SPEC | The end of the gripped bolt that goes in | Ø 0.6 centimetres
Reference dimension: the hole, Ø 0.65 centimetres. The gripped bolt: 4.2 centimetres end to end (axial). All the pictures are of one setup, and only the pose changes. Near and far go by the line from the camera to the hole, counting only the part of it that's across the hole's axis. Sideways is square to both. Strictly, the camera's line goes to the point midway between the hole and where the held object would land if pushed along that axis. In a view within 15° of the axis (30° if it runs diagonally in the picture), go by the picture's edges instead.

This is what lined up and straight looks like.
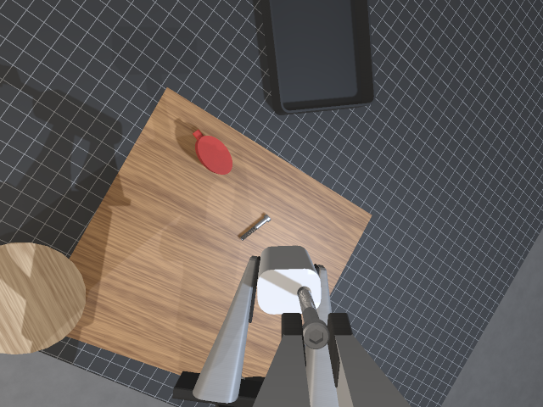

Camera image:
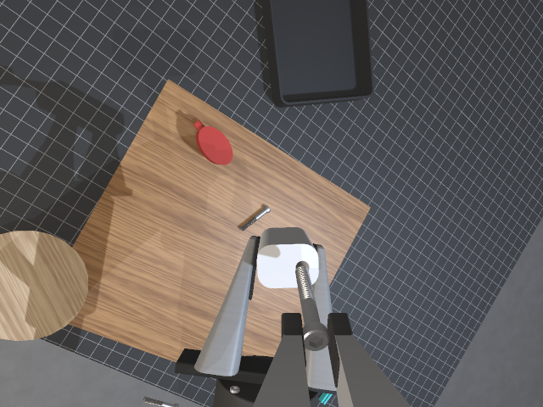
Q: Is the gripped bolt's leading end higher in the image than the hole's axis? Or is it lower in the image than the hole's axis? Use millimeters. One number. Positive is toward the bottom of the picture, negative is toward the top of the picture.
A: -1.4
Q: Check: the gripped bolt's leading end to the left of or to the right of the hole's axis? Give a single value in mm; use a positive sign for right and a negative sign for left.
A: -1.2
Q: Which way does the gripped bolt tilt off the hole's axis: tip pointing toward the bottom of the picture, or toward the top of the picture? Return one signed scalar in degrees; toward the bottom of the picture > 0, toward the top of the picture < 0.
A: -19
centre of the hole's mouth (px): (302, 267)
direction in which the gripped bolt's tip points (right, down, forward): [-0.04, -0.40, 0.92]

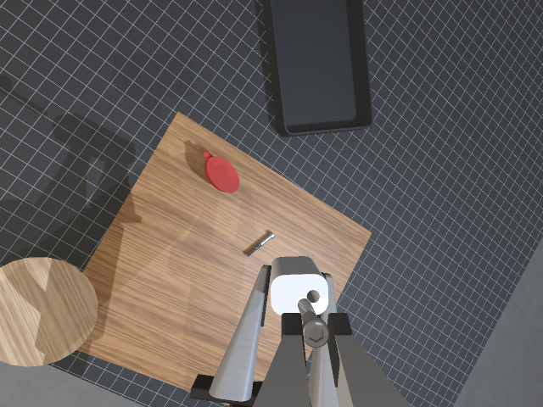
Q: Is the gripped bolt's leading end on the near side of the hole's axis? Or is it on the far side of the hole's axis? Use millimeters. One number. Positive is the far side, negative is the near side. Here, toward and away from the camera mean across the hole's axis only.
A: -3.9
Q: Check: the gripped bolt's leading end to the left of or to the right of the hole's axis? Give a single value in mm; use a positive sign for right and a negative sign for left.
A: -5.4
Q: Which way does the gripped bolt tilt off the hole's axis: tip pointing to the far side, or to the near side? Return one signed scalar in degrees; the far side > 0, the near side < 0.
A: +3
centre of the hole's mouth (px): (313, 296)
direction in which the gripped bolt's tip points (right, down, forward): [-0.01, 0.04, 1.00]

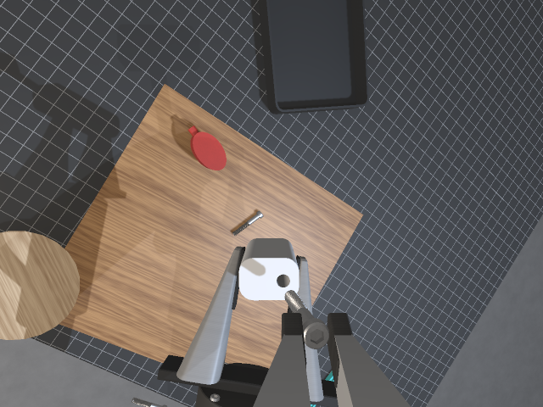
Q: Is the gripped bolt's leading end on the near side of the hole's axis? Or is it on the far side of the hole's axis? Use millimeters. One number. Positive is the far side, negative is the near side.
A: +3.4
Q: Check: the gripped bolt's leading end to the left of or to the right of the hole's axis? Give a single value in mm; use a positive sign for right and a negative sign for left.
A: +2.5
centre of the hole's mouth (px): (283, 280)
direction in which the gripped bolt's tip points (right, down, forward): [-0.16, -0.07, 0.99]

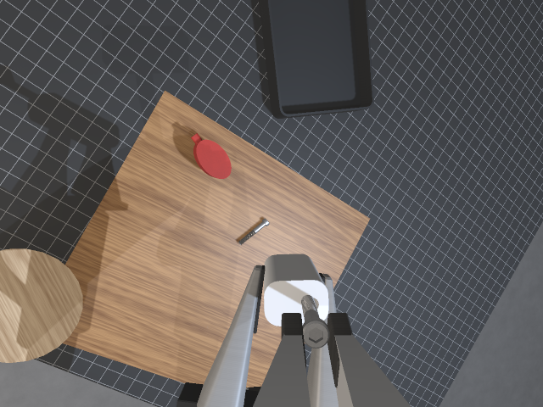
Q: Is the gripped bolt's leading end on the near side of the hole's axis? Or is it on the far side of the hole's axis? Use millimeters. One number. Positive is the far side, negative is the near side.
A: -2.2
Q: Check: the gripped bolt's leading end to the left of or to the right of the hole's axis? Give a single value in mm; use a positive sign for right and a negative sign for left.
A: -1.2
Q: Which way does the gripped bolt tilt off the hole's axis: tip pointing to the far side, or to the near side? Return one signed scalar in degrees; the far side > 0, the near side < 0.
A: +5
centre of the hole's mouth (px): (311, 304)
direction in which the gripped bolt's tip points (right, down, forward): [0.03, -0.01, 1.00]

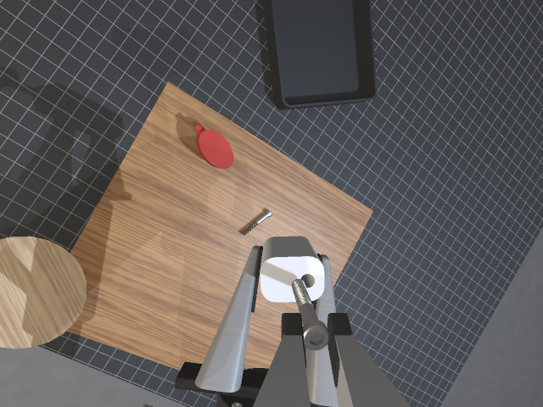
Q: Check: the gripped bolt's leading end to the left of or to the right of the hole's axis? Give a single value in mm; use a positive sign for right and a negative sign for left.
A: -4.6
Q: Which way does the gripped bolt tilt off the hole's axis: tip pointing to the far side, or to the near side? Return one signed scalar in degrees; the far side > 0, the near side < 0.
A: -9
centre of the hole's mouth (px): (307, 280)
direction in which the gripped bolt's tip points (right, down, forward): [-0.08, -0.22, 0.97]

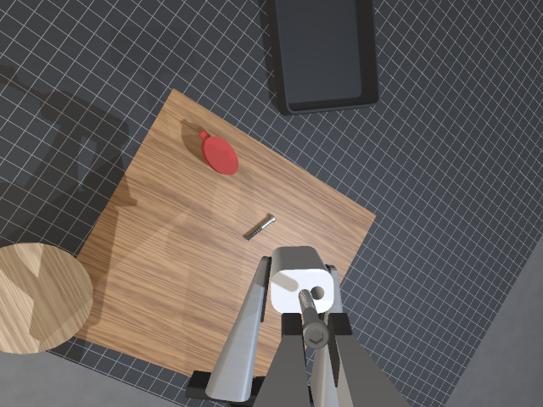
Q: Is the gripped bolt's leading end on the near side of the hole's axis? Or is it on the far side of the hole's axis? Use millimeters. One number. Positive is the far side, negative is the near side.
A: -2.5
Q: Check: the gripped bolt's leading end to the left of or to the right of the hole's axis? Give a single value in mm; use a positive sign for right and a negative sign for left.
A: -5.7
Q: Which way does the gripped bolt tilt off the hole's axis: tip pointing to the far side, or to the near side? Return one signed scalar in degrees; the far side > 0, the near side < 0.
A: 0
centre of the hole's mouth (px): (317, 293)
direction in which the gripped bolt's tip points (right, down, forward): [0.00, -0.08, 1.00]

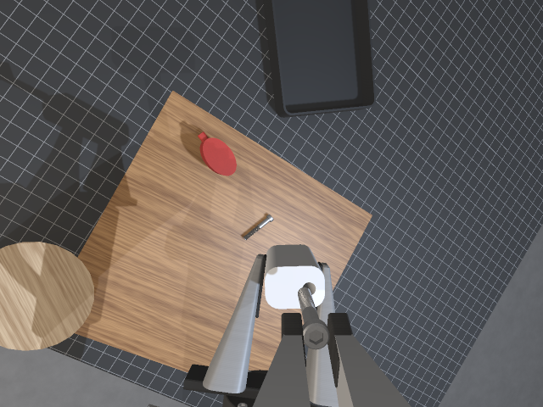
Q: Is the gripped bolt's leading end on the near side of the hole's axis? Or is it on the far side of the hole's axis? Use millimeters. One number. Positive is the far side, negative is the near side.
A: -3.0
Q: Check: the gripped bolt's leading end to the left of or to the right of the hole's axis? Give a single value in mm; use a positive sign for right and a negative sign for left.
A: -2.8
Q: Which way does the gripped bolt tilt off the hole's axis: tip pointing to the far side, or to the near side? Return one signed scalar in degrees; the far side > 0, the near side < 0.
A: -1
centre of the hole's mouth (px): (309, 288)
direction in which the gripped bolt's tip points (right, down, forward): [-0.01, -0.11, 0.99]
